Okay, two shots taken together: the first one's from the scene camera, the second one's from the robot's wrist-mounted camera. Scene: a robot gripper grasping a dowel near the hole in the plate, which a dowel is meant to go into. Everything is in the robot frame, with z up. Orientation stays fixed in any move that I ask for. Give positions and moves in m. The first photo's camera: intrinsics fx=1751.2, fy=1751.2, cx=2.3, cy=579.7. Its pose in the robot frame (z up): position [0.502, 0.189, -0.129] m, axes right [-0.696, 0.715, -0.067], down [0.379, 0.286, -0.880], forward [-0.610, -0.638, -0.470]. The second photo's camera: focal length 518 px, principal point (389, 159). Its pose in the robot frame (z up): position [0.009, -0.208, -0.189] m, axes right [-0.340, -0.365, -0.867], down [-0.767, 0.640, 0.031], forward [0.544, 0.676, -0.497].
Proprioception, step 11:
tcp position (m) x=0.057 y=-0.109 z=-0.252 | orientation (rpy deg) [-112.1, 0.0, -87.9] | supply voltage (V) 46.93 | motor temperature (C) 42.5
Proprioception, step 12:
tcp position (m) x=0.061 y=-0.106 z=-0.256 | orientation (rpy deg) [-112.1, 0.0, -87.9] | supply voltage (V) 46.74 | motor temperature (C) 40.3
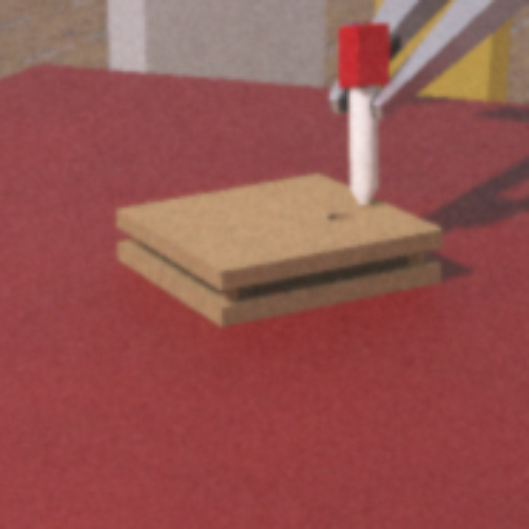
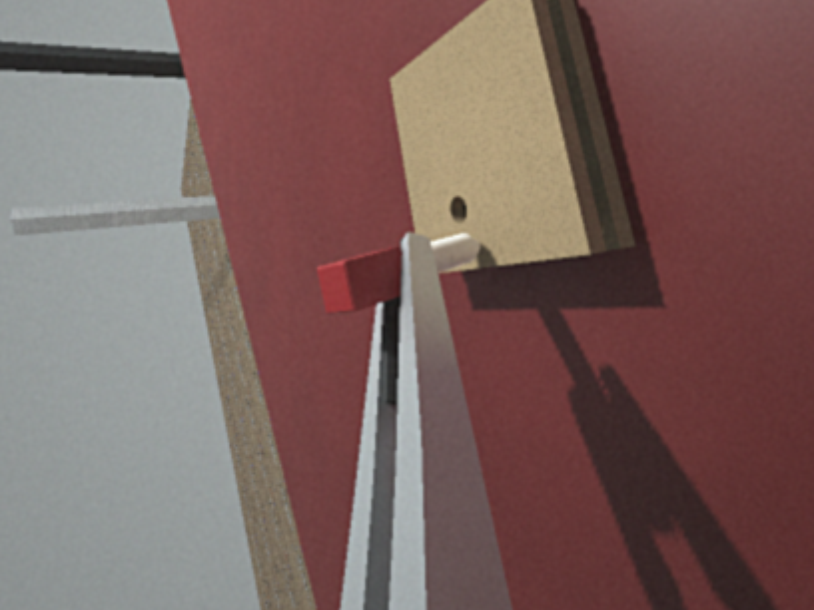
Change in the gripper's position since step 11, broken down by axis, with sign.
x=0.004 y=0.003 z=-0.004
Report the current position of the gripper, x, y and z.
x=0.061 y=-0.106 z=-0.256
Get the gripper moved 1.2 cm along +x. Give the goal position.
x=0.073 y=-0.106 z=-0.256
